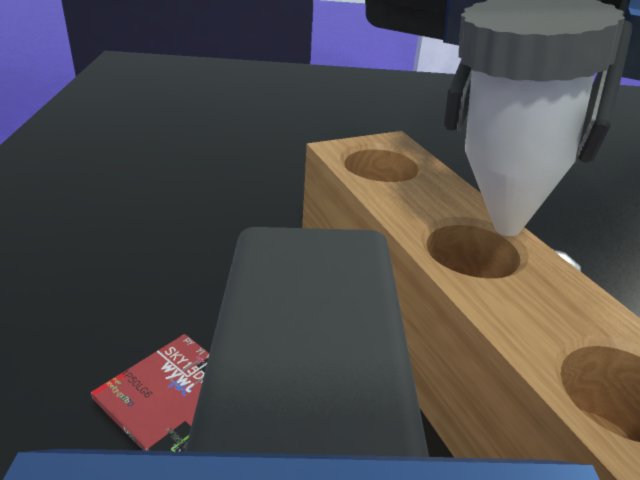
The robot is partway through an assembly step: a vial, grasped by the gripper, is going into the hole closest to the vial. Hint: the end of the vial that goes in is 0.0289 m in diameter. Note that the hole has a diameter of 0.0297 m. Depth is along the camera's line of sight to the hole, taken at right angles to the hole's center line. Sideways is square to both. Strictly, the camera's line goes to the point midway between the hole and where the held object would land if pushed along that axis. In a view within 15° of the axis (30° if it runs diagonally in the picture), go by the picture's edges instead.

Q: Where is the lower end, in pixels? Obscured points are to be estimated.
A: (507, 229)
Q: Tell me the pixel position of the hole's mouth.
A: (474, 245)
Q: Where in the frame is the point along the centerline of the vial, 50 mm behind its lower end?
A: (532, 62)
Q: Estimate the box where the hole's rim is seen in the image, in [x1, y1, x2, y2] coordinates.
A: [427, 220, 521, 274]
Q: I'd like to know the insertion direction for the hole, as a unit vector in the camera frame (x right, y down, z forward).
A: [-0.06, 0.82, 0.57]
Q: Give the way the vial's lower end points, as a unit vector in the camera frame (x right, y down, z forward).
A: [0.07, 0.81, 0.58]
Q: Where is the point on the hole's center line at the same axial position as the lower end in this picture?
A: (481, 216)
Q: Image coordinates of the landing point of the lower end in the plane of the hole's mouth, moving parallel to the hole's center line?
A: (498, 258)
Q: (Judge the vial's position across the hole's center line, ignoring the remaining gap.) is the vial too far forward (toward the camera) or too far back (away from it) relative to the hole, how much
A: too far forward, 4 mm
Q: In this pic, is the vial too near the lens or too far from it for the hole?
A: Too near
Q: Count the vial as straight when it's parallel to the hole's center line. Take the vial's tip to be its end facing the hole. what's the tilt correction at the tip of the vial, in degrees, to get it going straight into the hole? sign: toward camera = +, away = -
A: +3°
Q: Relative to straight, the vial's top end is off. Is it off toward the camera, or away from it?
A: toward
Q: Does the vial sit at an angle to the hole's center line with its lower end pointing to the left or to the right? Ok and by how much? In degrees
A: Right, 7°
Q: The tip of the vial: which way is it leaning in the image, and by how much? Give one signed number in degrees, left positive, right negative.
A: -7°
